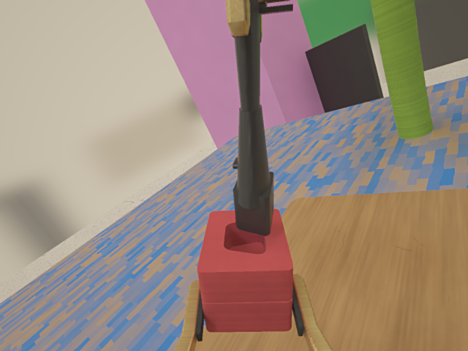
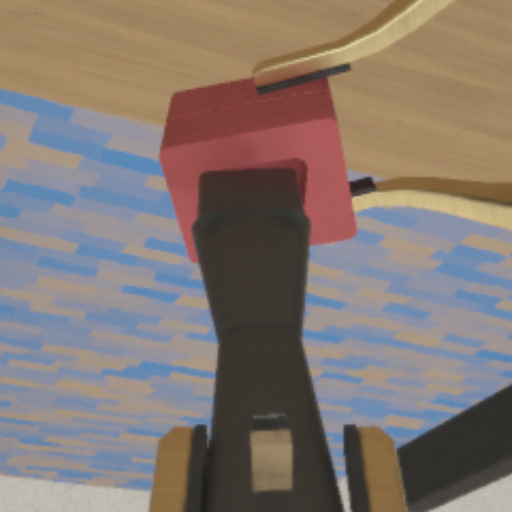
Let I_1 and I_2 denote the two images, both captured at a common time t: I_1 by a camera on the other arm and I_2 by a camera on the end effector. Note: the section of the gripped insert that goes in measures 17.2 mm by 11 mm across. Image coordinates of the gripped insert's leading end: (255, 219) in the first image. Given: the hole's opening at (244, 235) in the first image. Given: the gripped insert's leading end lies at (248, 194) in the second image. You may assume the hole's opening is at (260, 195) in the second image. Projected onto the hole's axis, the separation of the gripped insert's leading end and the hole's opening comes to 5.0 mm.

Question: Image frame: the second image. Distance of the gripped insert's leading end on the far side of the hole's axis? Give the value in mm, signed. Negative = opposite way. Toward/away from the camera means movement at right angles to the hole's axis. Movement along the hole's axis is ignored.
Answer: -3.5
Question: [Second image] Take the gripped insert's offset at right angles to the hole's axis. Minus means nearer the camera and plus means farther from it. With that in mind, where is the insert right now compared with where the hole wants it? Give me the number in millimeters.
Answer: -3.5 mm
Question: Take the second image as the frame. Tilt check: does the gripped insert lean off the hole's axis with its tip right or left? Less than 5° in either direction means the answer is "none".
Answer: none
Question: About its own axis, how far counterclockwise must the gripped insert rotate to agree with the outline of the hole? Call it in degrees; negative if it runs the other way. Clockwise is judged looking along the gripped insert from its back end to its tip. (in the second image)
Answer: 10
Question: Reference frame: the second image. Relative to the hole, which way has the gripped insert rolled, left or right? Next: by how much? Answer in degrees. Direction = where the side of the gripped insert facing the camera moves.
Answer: Right, 10°
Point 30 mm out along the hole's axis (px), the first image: (239, 146)
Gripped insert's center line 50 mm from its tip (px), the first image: (247, 47)
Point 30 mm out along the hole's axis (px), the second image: (262, 305)
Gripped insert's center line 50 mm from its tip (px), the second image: (266, 426)
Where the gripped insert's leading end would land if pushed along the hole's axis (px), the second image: (248, 179)
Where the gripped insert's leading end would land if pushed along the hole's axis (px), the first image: (255, 232)
